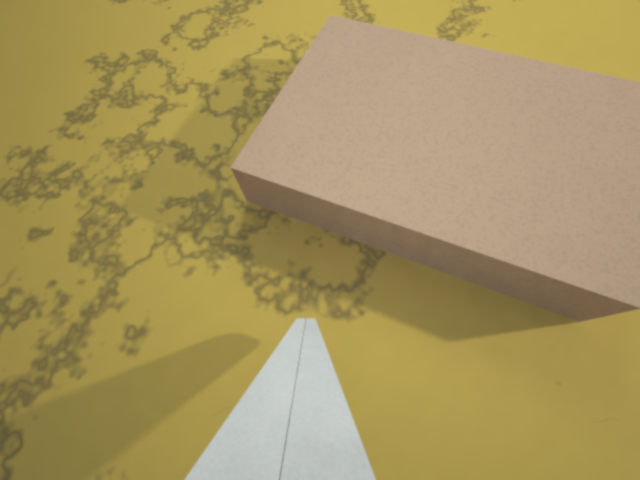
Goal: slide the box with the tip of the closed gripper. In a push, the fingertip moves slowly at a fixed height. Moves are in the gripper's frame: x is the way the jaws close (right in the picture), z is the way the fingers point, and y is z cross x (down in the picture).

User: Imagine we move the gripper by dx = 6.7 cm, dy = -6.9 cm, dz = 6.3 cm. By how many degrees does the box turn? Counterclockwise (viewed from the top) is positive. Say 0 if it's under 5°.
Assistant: 0

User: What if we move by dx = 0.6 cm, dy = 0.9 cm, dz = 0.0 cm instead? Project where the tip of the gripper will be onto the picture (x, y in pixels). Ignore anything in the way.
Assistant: [321, 341]

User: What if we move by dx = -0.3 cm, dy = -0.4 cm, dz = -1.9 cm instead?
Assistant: [293, 346]

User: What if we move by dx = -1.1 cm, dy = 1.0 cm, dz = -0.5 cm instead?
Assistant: [280, 352]

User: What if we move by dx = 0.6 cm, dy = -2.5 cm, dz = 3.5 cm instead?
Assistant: [320, 239]
